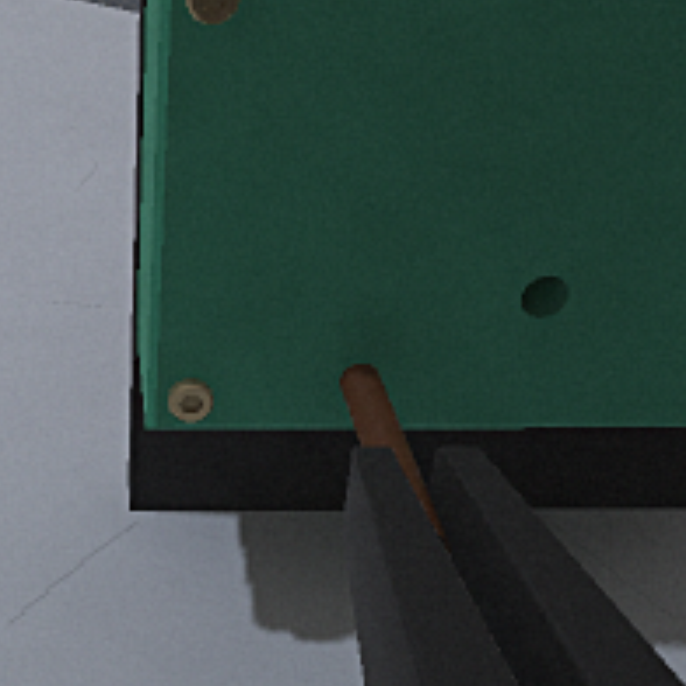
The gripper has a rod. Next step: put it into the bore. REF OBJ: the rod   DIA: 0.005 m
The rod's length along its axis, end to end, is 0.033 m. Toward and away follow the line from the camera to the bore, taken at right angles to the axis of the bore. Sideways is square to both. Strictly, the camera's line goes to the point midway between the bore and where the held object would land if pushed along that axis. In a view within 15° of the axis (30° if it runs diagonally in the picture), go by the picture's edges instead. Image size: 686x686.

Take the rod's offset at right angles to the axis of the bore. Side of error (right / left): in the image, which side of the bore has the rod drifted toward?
Left
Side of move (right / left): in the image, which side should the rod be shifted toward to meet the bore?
Right
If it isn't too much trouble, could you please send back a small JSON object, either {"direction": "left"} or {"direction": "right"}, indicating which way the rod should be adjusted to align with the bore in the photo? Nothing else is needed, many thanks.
{"direction": "right"}
